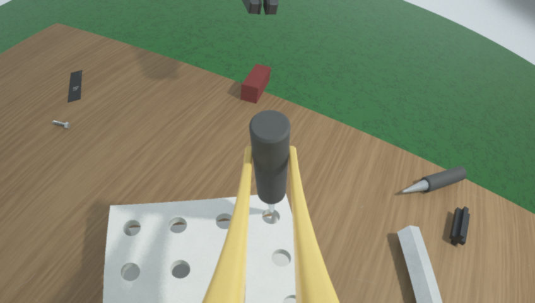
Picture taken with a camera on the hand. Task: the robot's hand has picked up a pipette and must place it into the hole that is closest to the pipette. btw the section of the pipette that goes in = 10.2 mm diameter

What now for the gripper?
Swing the pipette's upper end 5° to the right and 14° away from the viewer, pivoting on its bottom. Shift the pipette 2.8 mm toward the viewer. Then guide it straight in.
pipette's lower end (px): [271, 211]
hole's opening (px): [270, 216]
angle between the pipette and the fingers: 70°
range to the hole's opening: 19.5 cm
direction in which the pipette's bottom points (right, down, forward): [0.02, 0.52, 0.85]
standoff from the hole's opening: 2.0 mm
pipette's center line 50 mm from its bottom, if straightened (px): [284, 157]
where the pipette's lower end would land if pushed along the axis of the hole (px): [271, 212]
